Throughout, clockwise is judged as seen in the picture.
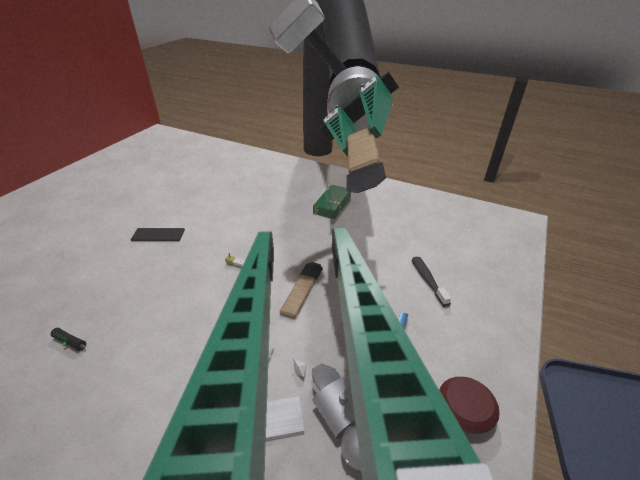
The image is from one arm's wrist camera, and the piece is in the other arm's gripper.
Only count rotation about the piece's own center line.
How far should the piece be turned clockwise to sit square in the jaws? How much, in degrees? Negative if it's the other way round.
-17
